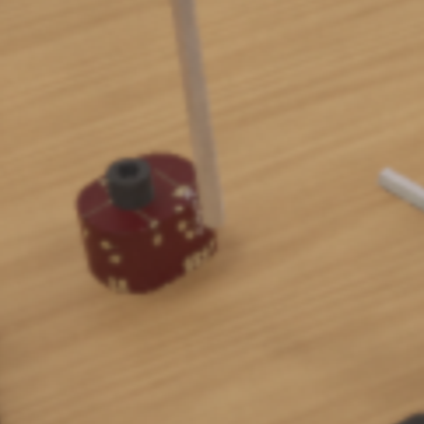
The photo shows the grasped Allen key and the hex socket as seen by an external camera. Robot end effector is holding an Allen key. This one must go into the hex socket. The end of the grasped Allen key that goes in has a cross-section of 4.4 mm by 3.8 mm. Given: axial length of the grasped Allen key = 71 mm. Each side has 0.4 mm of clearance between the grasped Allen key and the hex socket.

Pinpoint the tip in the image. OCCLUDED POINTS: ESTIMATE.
x=214, y=222

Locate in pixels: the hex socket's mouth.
x=127, y=170

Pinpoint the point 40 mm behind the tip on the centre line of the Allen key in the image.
x=187, y=36

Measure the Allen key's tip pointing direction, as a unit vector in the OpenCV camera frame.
[0.02, 0.67, 0.74]

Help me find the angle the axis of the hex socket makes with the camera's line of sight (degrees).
54 deg

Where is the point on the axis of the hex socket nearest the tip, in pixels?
x=123, y=149

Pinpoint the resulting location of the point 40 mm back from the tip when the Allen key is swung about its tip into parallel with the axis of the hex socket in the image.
x=187, y=36

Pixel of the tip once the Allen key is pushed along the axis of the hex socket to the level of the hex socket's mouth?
x=217, y=243

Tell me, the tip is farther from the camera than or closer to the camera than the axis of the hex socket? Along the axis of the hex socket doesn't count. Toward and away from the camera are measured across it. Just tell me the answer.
Closer

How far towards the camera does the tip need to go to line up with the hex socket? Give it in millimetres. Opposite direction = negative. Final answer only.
-27

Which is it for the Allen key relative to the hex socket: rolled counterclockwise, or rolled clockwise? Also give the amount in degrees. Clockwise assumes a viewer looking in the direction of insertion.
Can't tell exactly from this view: probably between 0 deg and 61 deg counterclockwise. A closer look or another angle would help.

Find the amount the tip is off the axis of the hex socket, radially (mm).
31 mm
